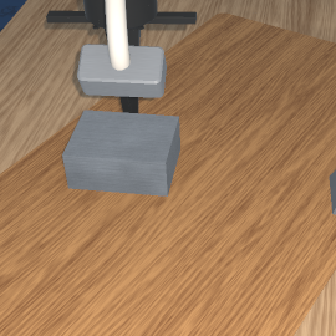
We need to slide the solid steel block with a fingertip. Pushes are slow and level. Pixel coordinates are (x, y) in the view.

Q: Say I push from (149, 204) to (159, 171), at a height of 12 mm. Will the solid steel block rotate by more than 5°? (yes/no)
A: yes
